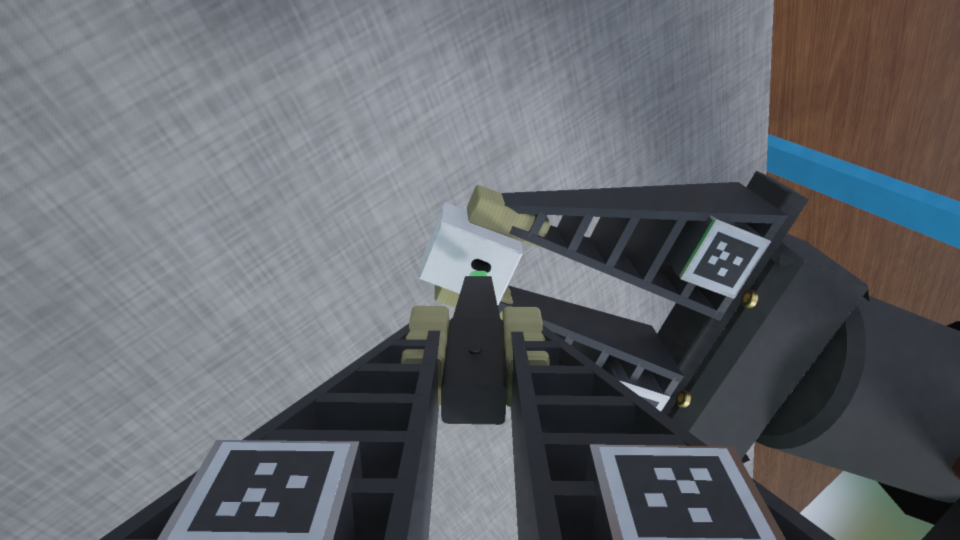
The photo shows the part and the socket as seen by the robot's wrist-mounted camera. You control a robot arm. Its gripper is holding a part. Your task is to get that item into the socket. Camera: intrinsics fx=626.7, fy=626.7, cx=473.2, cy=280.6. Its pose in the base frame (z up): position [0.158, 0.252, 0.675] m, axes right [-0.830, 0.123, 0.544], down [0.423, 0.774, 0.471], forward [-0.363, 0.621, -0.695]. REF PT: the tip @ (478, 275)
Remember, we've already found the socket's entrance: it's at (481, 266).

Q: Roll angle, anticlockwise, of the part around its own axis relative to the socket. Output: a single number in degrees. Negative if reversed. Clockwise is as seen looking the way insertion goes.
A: 22
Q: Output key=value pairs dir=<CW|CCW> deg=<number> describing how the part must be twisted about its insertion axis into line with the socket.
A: dir=CW deg=22
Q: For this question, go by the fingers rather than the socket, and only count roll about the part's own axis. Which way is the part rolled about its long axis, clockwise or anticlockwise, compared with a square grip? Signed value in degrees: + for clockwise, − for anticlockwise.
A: 0
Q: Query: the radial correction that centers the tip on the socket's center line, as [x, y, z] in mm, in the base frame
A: [-0.8, -1.1, 0.2]
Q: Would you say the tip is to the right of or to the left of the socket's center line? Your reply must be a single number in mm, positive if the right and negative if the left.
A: -0.6
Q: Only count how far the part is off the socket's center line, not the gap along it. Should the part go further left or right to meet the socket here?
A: right
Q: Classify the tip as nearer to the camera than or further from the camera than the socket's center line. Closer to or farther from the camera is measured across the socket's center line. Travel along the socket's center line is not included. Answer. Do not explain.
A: Further
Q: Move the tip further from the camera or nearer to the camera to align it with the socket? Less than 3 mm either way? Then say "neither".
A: neither
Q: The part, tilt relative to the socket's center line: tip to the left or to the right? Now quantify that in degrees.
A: Right, 1 degree
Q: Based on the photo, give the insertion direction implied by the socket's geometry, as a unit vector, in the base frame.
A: [-0.51, 0.24, -0.82]
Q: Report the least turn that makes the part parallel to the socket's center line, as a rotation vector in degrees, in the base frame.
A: [-1, -1, 0]
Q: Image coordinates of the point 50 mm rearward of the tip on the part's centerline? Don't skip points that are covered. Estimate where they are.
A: (474, 391)
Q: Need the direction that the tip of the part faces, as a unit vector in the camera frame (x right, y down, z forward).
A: [0.02, -0.40, 0.91]
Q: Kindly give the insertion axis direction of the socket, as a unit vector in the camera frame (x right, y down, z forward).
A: [0.01, -0.41, 0.91]
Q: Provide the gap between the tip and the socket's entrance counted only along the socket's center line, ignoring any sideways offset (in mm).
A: 2.8 mm
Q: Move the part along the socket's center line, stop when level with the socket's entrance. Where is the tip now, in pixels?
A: (478, 270)
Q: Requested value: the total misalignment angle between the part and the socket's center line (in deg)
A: 1 degree
